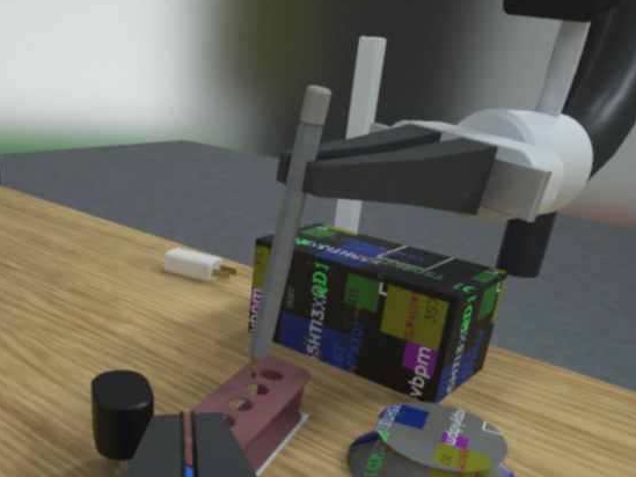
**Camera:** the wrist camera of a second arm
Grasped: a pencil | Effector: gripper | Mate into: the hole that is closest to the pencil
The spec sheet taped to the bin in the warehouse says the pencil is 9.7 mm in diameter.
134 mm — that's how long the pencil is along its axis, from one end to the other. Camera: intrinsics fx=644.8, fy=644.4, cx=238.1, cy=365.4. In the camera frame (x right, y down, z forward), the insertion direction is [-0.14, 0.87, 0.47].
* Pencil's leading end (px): (253, 377)
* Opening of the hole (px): (256, 387)
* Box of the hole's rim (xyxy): [245, 381, 268, 394]
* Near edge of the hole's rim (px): (255, 393)
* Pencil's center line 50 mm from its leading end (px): (274, 286)
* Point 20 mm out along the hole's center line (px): (263, 352)
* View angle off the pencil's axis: 58°
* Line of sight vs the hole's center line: 60°
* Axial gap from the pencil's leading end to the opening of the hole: 7 mm
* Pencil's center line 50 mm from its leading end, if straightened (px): (269, 283)
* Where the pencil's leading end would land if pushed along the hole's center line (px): (250, 389)
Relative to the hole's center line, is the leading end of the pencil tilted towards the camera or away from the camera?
Away
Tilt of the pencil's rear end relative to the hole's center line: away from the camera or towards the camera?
Towards
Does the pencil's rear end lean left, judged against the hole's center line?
No
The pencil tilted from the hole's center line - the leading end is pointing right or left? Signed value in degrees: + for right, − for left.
-3
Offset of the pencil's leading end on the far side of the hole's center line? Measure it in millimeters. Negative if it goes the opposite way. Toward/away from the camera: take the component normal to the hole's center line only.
-3
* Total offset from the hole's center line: 4 mm
